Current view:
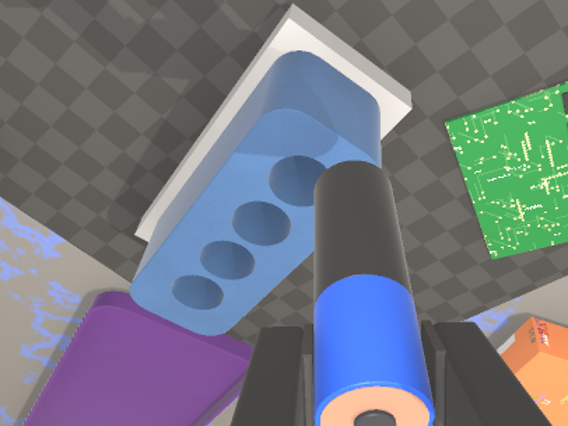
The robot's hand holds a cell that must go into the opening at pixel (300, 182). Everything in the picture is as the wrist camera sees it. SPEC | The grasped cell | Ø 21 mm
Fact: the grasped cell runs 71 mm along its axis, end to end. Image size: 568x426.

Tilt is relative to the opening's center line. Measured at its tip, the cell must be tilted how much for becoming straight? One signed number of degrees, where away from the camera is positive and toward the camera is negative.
-5°
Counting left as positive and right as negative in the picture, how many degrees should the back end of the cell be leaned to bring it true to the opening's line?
4°
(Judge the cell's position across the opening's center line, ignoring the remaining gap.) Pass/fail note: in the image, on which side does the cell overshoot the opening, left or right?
Right
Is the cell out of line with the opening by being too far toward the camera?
Yes
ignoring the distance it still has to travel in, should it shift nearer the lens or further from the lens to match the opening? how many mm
further from the lens, 23.4 mm
